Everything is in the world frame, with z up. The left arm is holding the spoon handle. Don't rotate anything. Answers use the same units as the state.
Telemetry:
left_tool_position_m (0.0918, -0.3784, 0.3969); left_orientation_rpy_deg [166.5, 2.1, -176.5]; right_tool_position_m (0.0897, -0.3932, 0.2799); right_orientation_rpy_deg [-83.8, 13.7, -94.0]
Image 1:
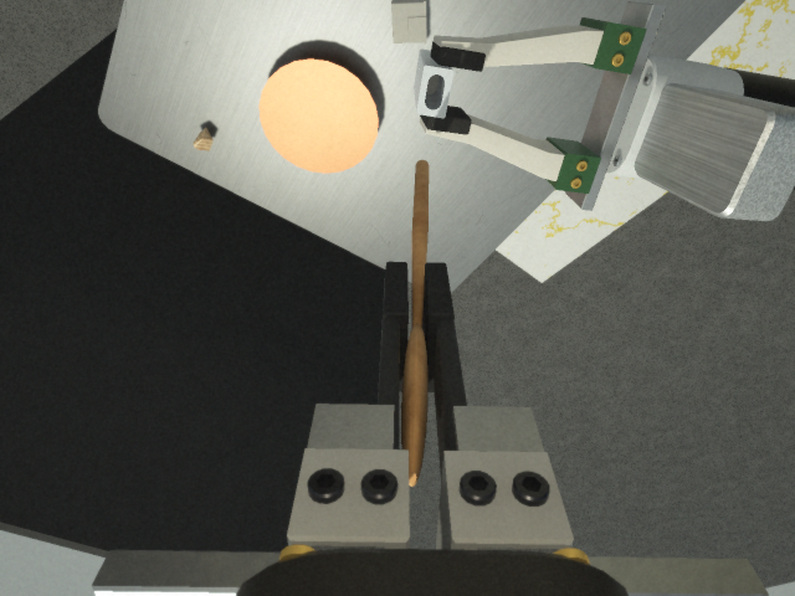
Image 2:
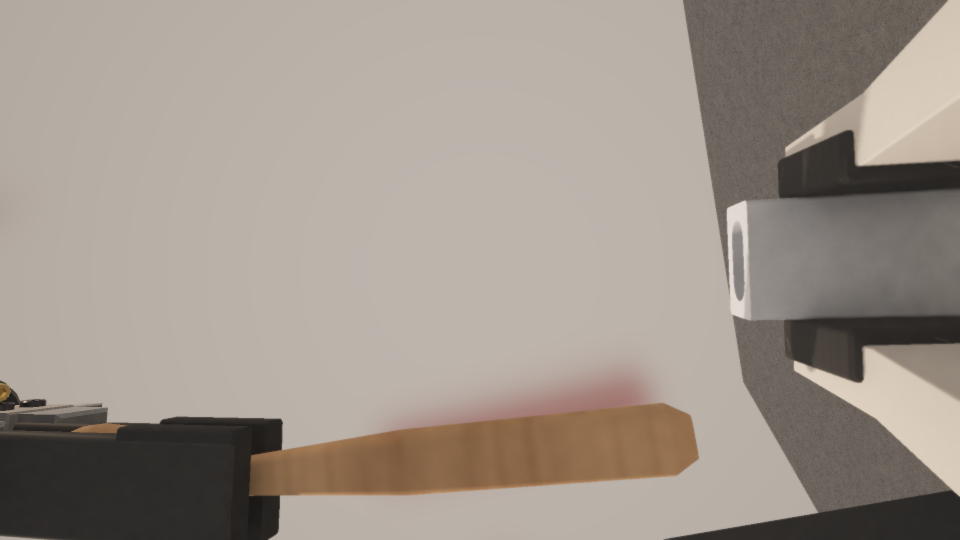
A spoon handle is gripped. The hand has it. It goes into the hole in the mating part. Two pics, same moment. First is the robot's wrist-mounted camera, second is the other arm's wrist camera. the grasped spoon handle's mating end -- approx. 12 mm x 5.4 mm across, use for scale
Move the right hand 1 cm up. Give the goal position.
(0.0897, -0.3932, 0.2899)
